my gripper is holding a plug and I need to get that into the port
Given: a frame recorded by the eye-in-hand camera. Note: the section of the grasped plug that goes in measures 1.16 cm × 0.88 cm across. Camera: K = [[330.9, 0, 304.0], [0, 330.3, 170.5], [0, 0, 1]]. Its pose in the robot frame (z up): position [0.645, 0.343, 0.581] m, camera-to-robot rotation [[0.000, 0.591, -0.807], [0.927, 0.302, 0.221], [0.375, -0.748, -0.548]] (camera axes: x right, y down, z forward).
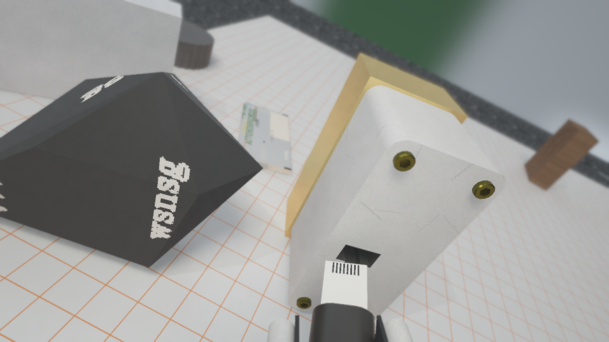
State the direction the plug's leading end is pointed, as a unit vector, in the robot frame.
[-0.99, 0.13, 0.06]
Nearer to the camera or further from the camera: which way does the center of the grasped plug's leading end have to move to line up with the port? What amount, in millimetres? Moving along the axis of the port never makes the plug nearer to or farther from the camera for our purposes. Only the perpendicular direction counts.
4 mm further
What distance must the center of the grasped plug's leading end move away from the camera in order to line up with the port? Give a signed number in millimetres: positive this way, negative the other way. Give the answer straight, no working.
+4
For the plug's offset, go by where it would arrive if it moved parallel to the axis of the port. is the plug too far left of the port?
yes
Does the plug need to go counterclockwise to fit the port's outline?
No
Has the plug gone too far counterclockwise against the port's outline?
Yes
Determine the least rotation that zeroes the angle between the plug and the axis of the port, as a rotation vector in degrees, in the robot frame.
[0, -4, 7]
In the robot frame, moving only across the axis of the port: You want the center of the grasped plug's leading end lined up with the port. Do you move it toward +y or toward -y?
+y
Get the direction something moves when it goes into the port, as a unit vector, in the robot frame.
[-1.00, 0.00, 0.00]
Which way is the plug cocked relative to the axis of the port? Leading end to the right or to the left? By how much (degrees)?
8° right
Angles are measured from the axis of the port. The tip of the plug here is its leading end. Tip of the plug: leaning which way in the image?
Right
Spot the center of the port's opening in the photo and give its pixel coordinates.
[358, 256]
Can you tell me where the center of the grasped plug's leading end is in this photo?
[345, 269]
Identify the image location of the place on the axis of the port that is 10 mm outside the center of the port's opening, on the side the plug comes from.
[362, 284]
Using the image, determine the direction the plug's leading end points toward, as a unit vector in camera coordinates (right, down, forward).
[0.14, -0.59, 0.79]
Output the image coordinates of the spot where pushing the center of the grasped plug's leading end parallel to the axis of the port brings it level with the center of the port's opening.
[343, 250]
